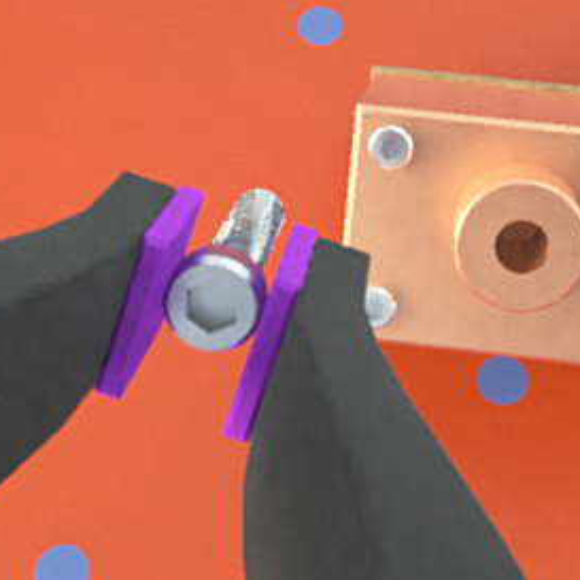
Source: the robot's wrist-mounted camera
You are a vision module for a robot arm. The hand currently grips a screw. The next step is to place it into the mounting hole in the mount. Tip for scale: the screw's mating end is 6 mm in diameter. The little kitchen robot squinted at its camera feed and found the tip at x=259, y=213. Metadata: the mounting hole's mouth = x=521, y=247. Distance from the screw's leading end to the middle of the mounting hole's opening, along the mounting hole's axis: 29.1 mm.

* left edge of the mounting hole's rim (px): x=494, y=246
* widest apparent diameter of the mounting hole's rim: 55 px
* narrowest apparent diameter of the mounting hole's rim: 54 px
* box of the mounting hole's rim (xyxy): [494, 220, 549, 274]
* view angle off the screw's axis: 17 degrees
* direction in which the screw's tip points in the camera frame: [0.07, -0.21, 0.98]
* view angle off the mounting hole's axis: 13 degrees
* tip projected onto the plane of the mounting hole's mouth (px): x=289, y=170
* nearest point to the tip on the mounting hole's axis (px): x=532, y=303

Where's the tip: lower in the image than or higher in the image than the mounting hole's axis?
higher

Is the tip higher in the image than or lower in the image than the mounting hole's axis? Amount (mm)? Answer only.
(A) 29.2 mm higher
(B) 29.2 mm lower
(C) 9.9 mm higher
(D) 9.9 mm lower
C

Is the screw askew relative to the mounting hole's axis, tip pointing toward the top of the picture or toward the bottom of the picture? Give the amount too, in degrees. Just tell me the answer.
up, 4 degrees

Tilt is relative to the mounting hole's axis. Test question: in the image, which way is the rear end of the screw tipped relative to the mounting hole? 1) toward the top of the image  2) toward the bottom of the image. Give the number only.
2
